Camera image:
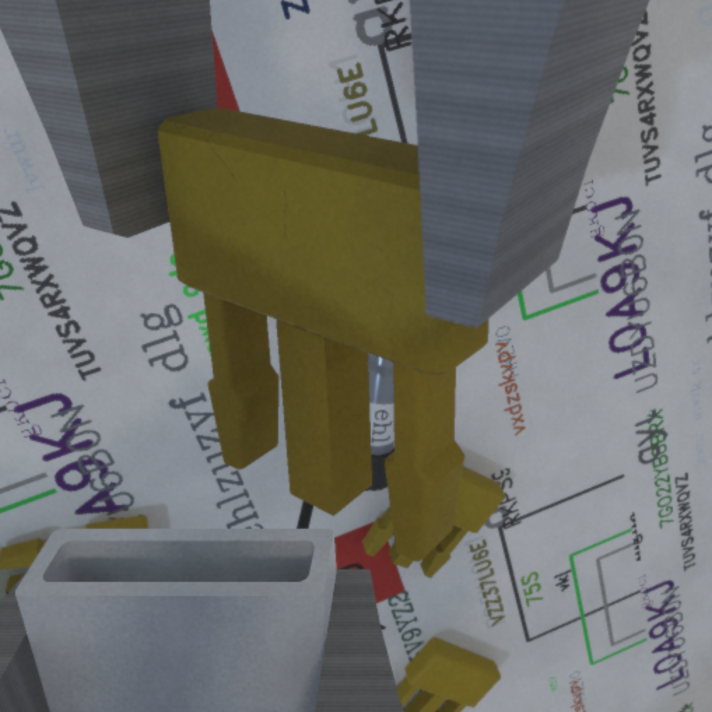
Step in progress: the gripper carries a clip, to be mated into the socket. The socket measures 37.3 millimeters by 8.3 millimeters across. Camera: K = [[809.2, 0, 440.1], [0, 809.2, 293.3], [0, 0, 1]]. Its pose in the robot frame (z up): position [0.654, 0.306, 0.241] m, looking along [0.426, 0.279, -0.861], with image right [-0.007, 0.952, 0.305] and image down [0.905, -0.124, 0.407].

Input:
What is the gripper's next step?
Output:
Twist the clip 34.7 degrees anticlockwise, as seen from its back end. Move the clip 20.4 mm to the left and 12.8 mm further from the camera. Then push it straight in.
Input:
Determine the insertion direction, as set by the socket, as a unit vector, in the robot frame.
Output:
[1.00, 0.00, 0.01]
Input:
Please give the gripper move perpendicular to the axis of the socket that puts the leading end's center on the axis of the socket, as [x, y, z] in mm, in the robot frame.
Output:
[0.2, -20.1, -13.2]
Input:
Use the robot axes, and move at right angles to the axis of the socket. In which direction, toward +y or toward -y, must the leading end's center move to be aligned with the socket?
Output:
-y
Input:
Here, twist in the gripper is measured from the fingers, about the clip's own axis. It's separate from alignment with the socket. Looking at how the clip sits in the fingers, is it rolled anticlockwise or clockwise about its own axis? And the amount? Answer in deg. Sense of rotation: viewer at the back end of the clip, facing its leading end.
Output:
4.1 degrees clockwise
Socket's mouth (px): (181, 560)
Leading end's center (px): (331, 492)
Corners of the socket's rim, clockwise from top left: (63, 540), (316, 540), (307, 582), (38, 582)
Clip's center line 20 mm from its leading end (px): (324, 354)
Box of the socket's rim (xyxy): [38, 540, 316, 582]
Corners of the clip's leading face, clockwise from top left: (221, 461), (261, 435), (454, 527), (418, 563)
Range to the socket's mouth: 12.8 cm
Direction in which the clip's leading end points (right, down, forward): [-0.01, 0.91, 0.42]
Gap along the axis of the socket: 17.2 mm
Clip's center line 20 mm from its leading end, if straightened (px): (321, 354)
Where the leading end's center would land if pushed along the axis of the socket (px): (338, 594)
